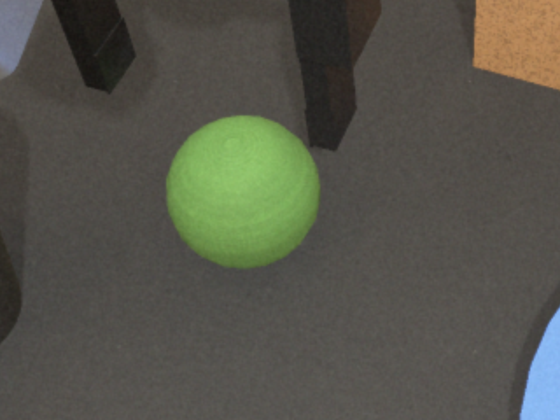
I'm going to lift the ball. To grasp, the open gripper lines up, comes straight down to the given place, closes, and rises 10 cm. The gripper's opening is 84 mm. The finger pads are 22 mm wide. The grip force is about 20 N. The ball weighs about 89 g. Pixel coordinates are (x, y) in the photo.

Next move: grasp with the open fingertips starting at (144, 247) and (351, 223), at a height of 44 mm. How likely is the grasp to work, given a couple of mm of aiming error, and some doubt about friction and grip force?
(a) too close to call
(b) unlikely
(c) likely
b
